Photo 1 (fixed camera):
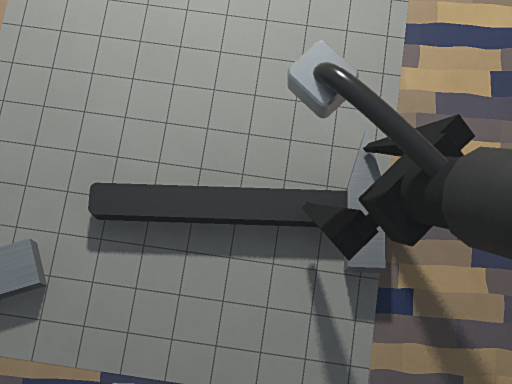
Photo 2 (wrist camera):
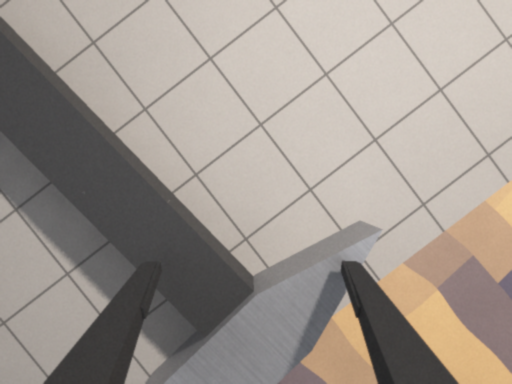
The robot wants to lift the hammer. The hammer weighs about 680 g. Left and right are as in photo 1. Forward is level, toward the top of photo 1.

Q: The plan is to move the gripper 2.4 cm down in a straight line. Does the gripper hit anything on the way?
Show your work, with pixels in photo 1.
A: Path of the gripper's tip: (336, 176) to (333, 184)
Height above the table: 3.4 cm to 1.0 cm
After 0.4 cm, a finger hits the hammer at (365, 153).
Answer: Yes
